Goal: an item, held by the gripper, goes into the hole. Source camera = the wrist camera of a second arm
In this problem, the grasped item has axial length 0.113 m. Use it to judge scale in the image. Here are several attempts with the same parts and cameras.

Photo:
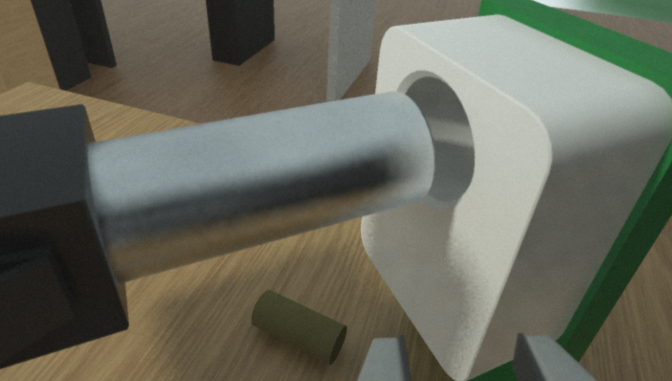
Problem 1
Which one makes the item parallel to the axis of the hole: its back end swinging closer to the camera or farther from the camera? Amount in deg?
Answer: 0°
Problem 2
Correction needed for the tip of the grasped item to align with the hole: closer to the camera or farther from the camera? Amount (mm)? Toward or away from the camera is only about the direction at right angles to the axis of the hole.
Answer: 0.0 mm
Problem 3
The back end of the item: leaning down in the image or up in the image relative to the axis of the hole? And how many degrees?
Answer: 0°
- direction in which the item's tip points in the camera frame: [0.91, -0.20, 0.35]

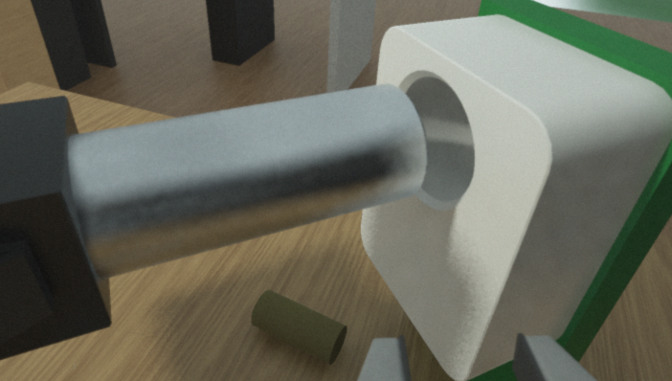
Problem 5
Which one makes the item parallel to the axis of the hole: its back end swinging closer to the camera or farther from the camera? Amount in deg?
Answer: 0°
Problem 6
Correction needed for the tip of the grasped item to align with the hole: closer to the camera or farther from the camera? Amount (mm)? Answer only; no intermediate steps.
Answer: 1.7 mm farther
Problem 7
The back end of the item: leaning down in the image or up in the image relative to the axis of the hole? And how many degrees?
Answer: 0°
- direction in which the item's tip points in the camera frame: [0.91, -0.20, 0.35]

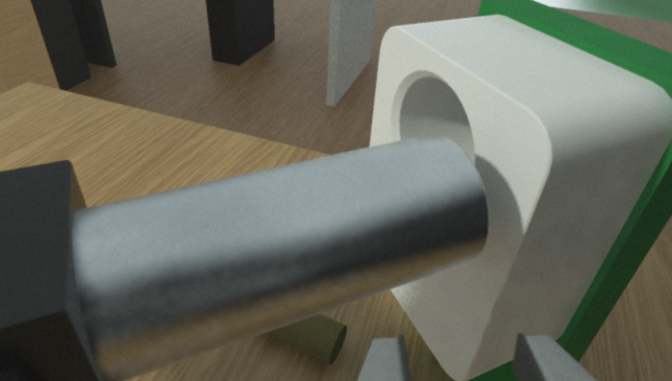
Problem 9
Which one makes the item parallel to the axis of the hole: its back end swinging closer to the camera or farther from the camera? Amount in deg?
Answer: 0°
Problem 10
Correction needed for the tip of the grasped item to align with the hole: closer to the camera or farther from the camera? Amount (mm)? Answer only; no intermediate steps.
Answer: 17.3 mm farther
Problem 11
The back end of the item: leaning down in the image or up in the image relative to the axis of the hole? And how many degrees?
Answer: 0°
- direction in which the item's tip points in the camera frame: [0.91, -0.20, 0.35]

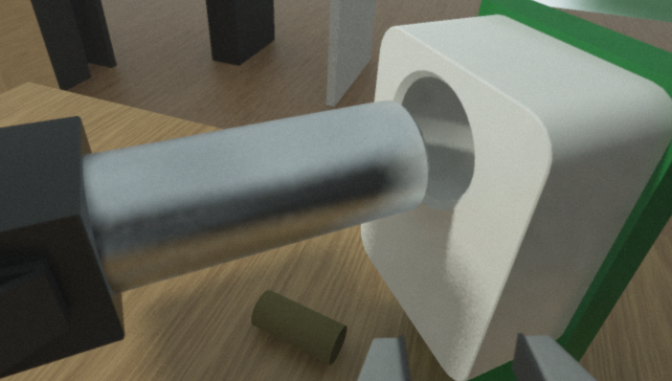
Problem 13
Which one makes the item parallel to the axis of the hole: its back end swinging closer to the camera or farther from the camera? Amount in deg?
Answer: 0°
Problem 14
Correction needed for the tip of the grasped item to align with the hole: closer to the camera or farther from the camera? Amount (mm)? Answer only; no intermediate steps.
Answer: 1.5 mm closer
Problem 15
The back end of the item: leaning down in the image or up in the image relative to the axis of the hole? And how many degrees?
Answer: 0°
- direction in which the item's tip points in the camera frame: [0.91, -0.20, 0.35]

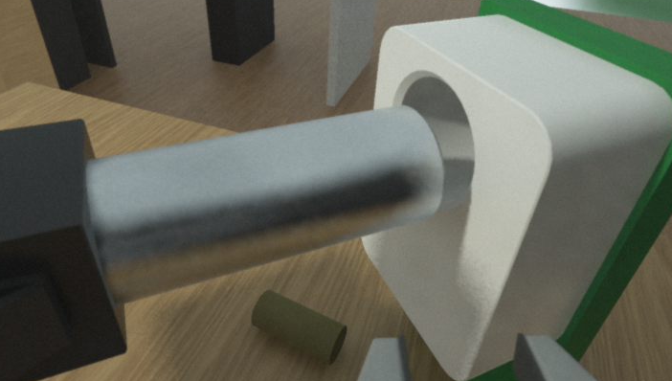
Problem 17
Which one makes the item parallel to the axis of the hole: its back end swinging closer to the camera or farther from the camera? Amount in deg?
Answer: 0°
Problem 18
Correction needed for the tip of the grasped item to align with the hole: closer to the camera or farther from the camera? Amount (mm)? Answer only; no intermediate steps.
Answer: 3.3 mm farther
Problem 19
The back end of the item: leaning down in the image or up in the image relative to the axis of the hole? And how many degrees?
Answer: 1° up
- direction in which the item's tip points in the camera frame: [0.92, -0.19, 0.35]

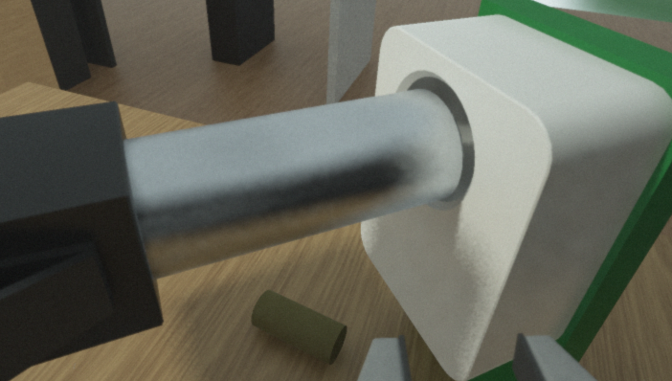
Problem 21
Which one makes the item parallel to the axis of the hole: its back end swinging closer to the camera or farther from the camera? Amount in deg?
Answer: 0°
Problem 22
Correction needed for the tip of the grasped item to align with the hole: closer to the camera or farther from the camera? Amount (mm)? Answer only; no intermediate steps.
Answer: 2.0 mm farther
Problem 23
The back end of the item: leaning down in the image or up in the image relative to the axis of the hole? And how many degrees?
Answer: 0°
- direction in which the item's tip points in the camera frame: [0.91, -0.20, 0.35]

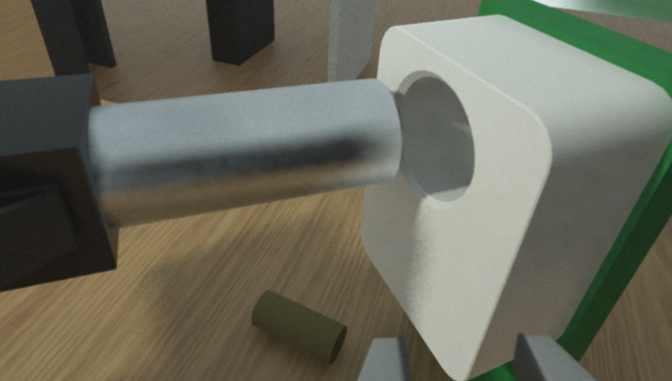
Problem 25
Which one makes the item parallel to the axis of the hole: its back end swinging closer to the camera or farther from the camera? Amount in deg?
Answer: 4° closer
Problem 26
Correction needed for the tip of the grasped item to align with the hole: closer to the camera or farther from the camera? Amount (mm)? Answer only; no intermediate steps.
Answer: 11.1 mm closer
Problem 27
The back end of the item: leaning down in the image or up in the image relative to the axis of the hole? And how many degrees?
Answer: 4° up
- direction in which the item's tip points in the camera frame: [0.95, -0.14, 0.29]

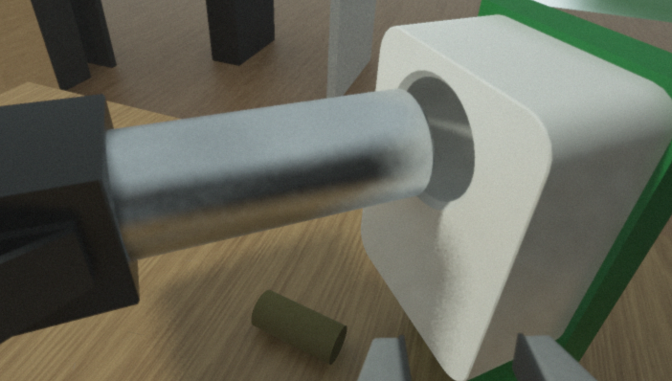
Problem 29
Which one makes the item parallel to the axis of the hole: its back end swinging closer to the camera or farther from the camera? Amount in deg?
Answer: 2° closer
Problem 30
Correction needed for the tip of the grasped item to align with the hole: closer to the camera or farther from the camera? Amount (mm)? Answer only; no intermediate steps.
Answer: 3.9 mm closer
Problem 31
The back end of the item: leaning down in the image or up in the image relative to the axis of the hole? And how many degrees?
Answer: 2° up
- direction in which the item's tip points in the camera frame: [0.93, -0.17, 0.32]
